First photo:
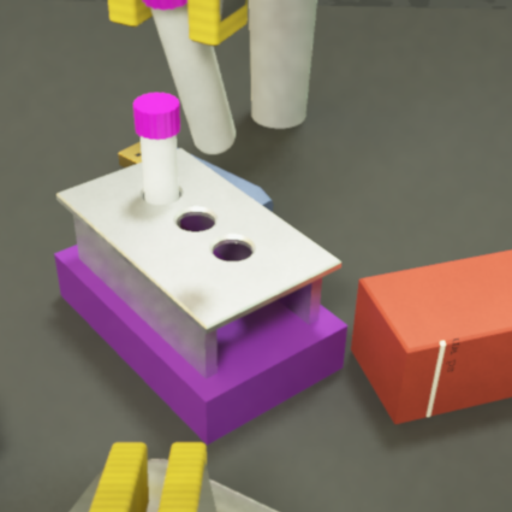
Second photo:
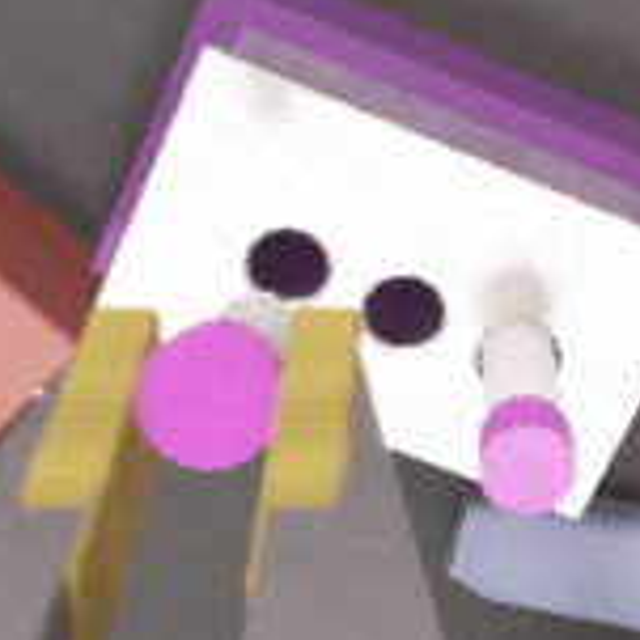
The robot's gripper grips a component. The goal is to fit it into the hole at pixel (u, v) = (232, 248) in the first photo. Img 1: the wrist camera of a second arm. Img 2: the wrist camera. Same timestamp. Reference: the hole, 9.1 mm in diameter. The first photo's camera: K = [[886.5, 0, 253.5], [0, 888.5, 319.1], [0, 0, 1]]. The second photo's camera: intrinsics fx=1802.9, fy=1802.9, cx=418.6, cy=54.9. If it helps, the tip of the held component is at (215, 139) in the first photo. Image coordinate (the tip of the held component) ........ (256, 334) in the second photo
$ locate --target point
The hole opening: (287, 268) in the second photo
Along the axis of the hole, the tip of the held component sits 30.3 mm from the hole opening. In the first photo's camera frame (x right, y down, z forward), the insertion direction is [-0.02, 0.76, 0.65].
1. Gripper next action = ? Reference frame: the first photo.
Tilt the component's tail end 11° right and 18° away from the camera, pivoting on its tip. Shift the component 3 mm right and 7 mm away from the camera. Then push it straight in.
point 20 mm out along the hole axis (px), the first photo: (232, 168)
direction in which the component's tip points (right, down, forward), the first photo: [0.17, 0.51, 0.84]
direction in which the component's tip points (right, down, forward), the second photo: [-0.01, 0.05, 1.00]
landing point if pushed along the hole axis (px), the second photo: (282, 206)
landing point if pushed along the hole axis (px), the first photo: (217, 266)
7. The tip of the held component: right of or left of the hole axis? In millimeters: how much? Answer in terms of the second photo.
left, 2 mm
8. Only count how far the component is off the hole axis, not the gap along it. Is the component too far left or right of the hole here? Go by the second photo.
left
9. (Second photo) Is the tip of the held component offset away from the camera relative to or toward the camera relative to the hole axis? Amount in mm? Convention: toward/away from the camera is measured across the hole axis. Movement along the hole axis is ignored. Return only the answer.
toward, 7 mm
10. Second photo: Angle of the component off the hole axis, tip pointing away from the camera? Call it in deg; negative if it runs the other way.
+21
